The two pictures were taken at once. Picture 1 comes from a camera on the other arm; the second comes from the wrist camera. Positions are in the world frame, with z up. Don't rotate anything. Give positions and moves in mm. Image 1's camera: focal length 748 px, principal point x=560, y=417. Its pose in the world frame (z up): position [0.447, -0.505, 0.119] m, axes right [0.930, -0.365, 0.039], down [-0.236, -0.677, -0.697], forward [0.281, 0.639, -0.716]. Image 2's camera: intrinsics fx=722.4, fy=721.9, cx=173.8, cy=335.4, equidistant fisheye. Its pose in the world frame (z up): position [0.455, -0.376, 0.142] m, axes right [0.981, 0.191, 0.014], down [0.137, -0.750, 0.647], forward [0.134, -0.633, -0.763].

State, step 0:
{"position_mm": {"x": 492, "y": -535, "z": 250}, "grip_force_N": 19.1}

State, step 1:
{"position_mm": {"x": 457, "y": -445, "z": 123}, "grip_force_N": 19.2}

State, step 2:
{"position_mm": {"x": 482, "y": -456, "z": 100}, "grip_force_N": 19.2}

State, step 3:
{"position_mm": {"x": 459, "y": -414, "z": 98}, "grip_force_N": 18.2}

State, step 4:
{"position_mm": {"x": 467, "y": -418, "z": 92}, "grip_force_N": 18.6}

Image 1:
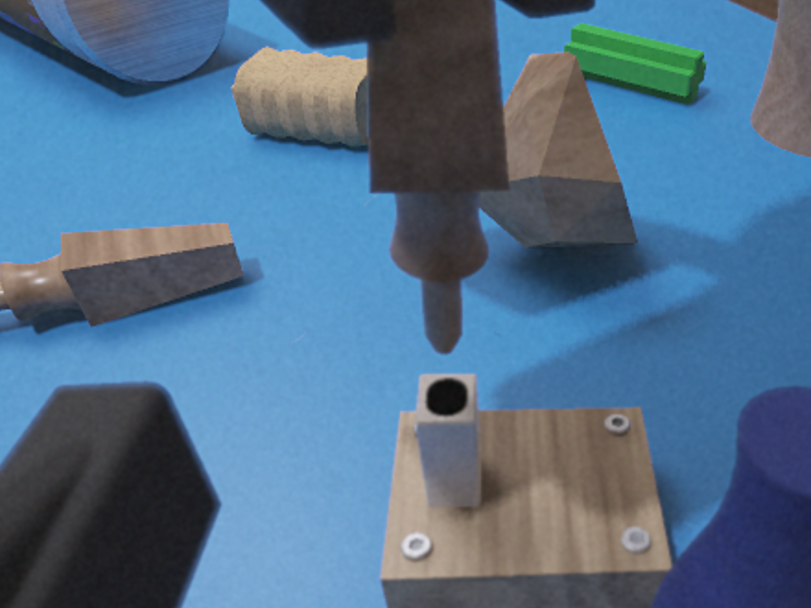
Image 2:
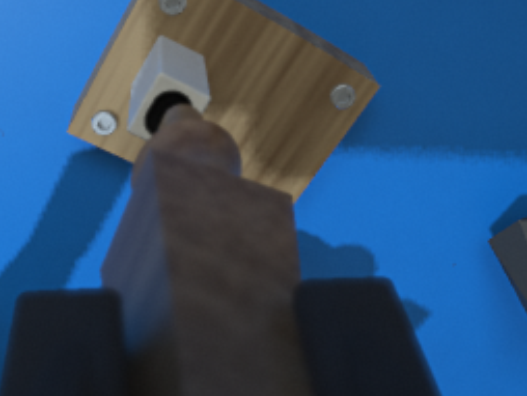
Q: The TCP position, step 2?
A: {"x": 482, "y": -456, "z": 100}
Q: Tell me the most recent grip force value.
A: 18.6 N
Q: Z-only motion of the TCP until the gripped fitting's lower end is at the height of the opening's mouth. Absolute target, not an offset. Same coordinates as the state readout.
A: {"x": 467, "y": -418, "z": 84}
